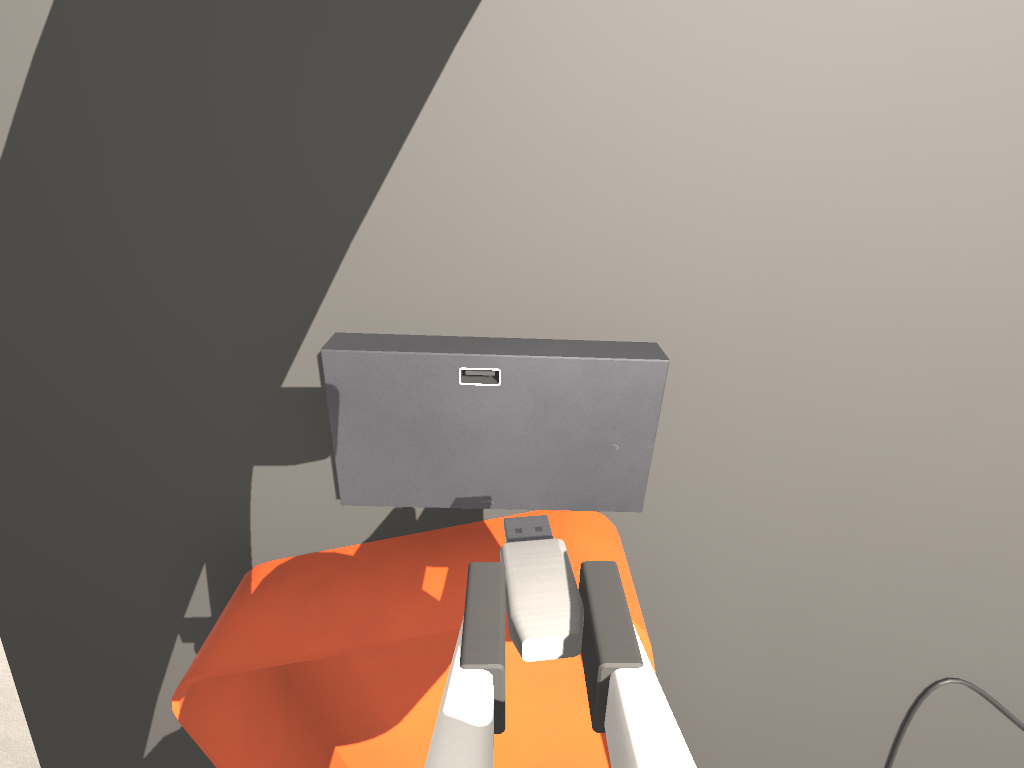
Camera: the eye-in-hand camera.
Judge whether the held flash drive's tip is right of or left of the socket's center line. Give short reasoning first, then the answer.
Leading end at (525, 522), socket at (480, 376)
Gap along the axis ≈ 39.1 mm
Pushed straight in, it lands at (521, 446)
Its miss has a component of 42.7 px right
Scale that way ≈ 2.99 px/mm
Offset = 42.7 / 2.99 = 14.3 mm
Final answer: right

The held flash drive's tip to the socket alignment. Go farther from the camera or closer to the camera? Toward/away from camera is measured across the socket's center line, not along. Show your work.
Leading end at (525, 522), socket at (480, 376)
Gap along the axis ≈ 39.1 mm
Pushed straight in, it lands at (521, 446)
Its miss has a component of 68.6 px farther from the camera
Scale that way ≈ 2.63 px/mm
Offset = 68.6 / 2.63 = 26.1 mm
Final answer: closer

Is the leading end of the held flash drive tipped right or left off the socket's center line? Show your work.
Leading end at (525, 522)
30 mm back along its center line: (544, 611)
If it were straight, that would be at (530, 612)
The difference has a component of 14.2 px right
At about 4.46 px/mm, that's 14.2 / 4.46 = 3.2 mm
Its rear end leans asin(3.2 / 30) = 6° that way, so its leading end points left
Final answer: left

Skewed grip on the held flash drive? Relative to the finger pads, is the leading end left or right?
left

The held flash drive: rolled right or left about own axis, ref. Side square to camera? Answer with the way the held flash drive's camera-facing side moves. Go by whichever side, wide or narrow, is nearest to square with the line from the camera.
right

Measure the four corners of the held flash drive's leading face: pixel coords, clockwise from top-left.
(503, 517), (547, 514), (546, 526), (504, 530)

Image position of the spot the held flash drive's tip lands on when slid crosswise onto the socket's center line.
(473, 440)
